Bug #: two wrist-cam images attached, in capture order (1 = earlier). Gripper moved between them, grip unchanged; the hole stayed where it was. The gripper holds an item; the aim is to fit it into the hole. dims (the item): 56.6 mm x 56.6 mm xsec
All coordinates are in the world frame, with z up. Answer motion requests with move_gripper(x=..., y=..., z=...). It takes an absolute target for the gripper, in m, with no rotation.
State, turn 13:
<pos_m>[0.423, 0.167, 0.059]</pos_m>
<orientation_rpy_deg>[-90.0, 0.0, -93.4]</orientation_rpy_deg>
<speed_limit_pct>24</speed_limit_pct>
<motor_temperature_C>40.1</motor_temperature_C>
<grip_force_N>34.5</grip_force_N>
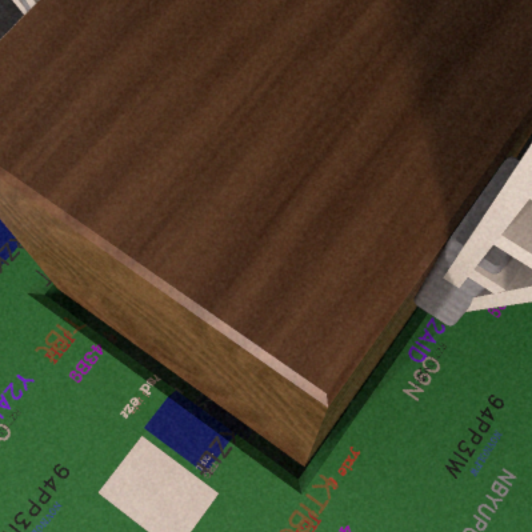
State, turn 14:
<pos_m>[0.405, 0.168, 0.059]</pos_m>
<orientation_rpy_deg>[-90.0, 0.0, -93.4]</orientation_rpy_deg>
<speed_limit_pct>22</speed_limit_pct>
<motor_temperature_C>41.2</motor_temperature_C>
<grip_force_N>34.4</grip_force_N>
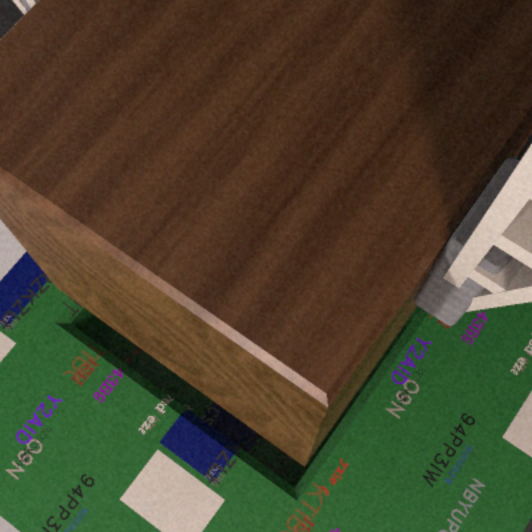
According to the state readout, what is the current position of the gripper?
[0.405, 0.168, 0.059]

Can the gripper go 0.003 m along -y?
move_gripper(x=0.405, y=0.165, z=0.059)
